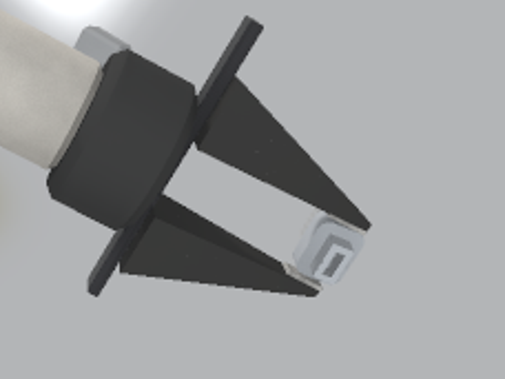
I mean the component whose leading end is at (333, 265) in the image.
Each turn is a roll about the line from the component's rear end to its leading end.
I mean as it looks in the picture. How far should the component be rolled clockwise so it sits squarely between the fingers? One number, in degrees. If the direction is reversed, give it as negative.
+6.7

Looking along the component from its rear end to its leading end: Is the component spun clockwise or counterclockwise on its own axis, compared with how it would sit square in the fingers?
Clockwise

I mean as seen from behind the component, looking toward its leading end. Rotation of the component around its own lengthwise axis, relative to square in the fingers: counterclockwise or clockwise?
Clockwise
